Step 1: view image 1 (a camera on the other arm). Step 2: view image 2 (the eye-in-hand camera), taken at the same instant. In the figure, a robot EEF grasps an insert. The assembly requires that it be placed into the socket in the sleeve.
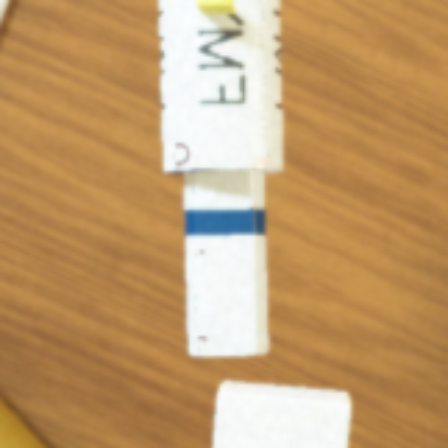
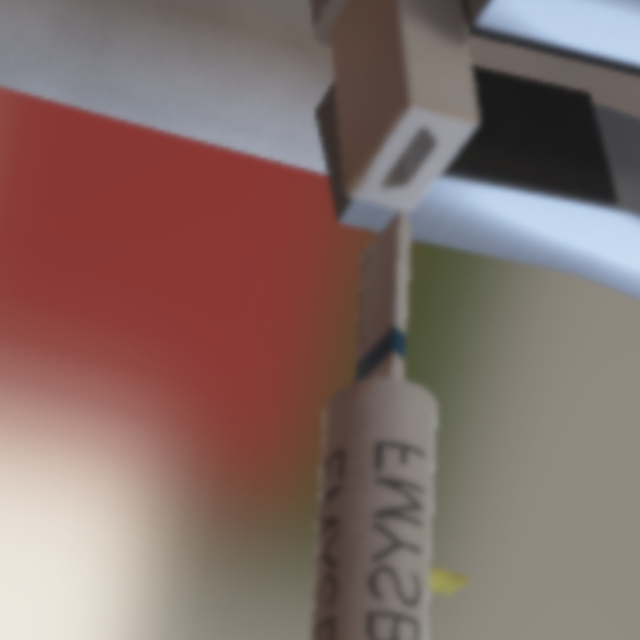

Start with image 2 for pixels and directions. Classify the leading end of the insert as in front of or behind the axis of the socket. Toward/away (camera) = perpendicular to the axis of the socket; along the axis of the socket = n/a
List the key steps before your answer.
Image 2: tip at x=388, y=233, socket at x=410, y=161
Image 1: tip at x=228, y=354, socket at x=285, y=391
Let g be the gap along the axis, d the offset away from image 2's camera, and s the offset to the right in image 2
s ≈ -2.6 mm
In image 2 it looks 5.8 mm out along the axis: 0.77 g + 0.64 d + 0.01 s = 5.8
In image 1 it looks 3.1 mm out along the axis: 0.99 g - 0.09 d - 0.15 s = 3.1
Solving: g = 3.2 mm, d = 5.2 mm
Final answer: Behind

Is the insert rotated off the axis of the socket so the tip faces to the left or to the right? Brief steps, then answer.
Tip at x=388, y=233
30 mm back along its center line: x=373, y=541
If it were straight, that would be at x=421, y=531
The difference has a component of 49.4 px to the left
At about 11.93 px/mm, that's 49.4 / 11.93 = 4.1 mm
Its rear end leans asin(4.1 / 30) = 8° that way, so its tip points to the right
Final answer: Right

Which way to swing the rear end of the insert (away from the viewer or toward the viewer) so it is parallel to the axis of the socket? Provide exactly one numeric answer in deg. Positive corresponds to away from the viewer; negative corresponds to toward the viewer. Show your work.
If it were straight, the insert would be seen about 52° from end-on
It's seen about 56° from end-on
Its rear end leans 56 - 52 = 4° away from the viewer, so its tip points toward the viewer
Final answer: -4

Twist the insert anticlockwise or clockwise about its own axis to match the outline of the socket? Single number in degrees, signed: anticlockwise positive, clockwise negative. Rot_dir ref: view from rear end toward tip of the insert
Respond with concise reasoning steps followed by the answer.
Across its tip, its midline runs from x=380, y=231 to x=397, y=236
Matched to the socket, that would run from x=380, y=231 to x=397, y=236
So it's rolled about 0°
Final answer: 0
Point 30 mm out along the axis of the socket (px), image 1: x=314, y=81
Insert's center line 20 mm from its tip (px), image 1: x=223, y=147
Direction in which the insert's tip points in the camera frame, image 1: [0.02, 1.00, 0.07]
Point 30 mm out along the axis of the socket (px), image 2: x=445, y=461
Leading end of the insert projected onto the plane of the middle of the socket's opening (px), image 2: x=385, y=204
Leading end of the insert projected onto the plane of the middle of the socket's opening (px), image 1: x=225, y=387

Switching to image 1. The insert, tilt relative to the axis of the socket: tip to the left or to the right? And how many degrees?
Right, 6°

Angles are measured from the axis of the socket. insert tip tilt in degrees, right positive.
6
